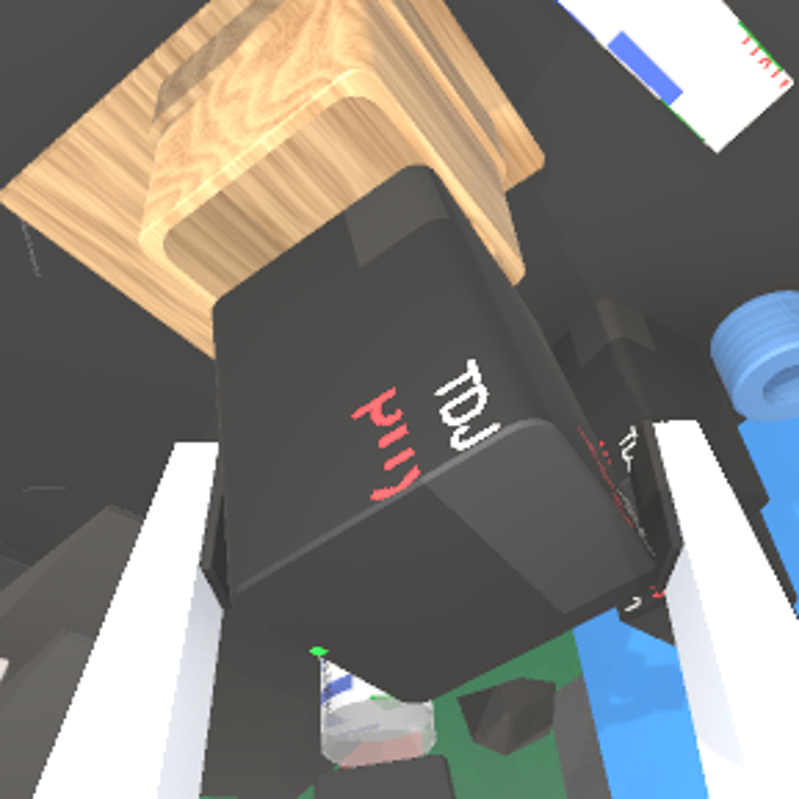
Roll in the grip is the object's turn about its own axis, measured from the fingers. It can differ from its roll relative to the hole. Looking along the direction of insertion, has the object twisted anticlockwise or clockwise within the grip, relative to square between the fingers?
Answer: anticlockwise
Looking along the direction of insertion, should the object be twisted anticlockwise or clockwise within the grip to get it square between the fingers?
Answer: clockwise
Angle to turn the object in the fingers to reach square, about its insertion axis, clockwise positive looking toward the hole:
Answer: +29°
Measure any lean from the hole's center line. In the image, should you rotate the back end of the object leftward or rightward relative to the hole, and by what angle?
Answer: Leftward, 7°
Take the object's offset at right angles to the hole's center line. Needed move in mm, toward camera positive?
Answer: 5.3 mm
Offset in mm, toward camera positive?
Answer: -5.3 mm
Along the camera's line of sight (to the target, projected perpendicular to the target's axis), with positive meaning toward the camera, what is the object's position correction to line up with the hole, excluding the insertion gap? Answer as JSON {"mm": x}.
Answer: {"mm": 5.3}
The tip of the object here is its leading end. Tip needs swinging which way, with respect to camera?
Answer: Toward the camera.
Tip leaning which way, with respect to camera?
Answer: Away from the camera.
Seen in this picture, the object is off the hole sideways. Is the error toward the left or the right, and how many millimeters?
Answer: Toward the right, 7.5 mm
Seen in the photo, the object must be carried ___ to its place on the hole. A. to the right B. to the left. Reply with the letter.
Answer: B
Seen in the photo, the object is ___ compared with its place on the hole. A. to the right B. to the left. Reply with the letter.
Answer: A
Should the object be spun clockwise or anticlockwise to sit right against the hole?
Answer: anticlockwise
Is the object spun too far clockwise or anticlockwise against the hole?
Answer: clockwise
